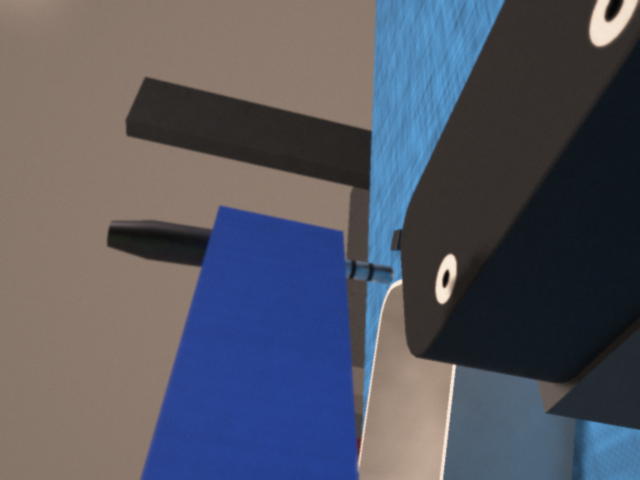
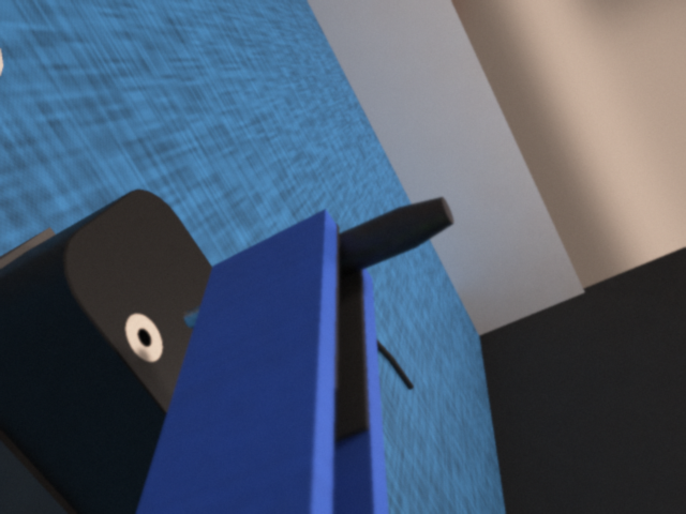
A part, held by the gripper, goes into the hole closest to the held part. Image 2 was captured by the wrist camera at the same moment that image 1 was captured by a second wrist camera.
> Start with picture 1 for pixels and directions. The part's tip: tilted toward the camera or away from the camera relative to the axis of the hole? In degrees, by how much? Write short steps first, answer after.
Tip at (391, 275)
50 mm back along its center line: (124, 235)
If it were straight, that would be at (130, 221)
The difference has a component of 4.1 px toward the camera
At about 1.14 px/mm, that's 4.1 / 1.14 = 3.6 mm
Its back end leans asin(3.6 / 50) = 4° that way, so its tip points away from the camera
So: Away, 4 degrees
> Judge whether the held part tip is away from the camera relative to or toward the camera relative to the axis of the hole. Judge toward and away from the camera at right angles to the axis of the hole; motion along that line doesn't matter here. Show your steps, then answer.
Picture 1: tip at (391, 275), hole at (446, 278)
Picture 2: tip at (188, 320), hole at (144, 337)
Let g be the gap along the axis, d the offset away from picture 1's camera, and s the offset downward in picture 1
s ≈ 1.5 mm
In picture 1 it looks 10.2 mm out along the axis: 0.94 g + 0.35 d = 10.2
In picture 2 it looks 0.7 mm across the axis (down is positive): -0.89 d - 0.45 s = 0.7
Solving: g = 11.4 mm, d = -1.5 mm
So: Toward
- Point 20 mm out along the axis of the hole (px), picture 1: (349, 258)
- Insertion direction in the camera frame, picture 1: [0.97, 0.20, 0.13]
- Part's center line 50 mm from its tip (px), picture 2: (433, 216)
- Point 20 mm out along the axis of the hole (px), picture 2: (228, 296)
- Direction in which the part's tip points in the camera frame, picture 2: [-0.86, 0.36, 0.35]
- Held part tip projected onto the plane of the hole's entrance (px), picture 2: (140, 343)
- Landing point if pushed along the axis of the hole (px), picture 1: (447, 286)
